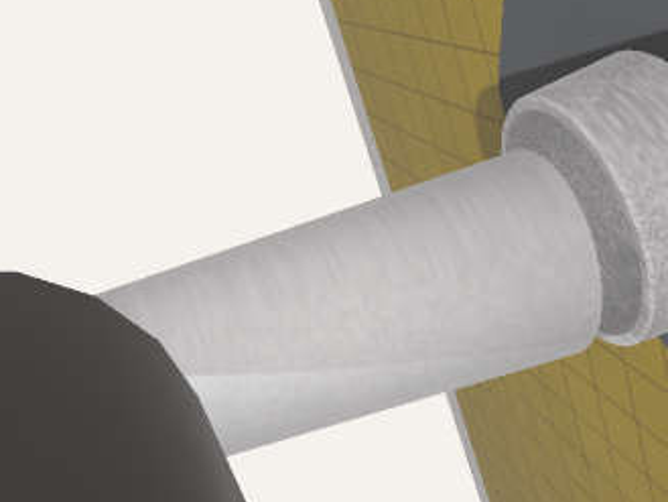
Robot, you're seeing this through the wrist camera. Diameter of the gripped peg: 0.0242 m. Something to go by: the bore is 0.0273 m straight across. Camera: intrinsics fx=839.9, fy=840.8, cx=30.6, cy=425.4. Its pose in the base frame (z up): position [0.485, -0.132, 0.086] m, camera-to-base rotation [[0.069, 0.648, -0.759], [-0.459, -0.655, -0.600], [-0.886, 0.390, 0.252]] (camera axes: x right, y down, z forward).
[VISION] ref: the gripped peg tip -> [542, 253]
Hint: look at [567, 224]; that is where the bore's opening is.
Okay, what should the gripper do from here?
Swing the gripped peg's rear end 6 degrees down in the image and 4 degrees away from the camera, pivoting on its tip. Shift the gripped peg 2 mm up in the image and 1 mm towards the camera. Then push it straight in.
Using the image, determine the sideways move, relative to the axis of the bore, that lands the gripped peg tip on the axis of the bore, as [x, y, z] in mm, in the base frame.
[-0.3, 2.2, 0.0]
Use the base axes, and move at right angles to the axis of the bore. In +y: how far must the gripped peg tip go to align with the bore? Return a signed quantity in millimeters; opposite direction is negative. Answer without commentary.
+2
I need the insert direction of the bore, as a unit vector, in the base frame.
[0.00, 0.00, -1.00]
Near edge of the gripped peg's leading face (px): [591, 234]
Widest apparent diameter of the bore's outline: 244 px
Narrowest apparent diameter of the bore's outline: 99 px
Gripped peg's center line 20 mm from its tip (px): [365, 309]
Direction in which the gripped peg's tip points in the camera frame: [0.94, -0.30, -0.19]
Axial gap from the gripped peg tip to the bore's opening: 3 mm
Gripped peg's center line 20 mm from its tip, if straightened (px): [370, 326]
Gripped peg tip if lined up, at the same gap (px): [538, 237]
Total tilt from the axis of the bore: 7 degrees
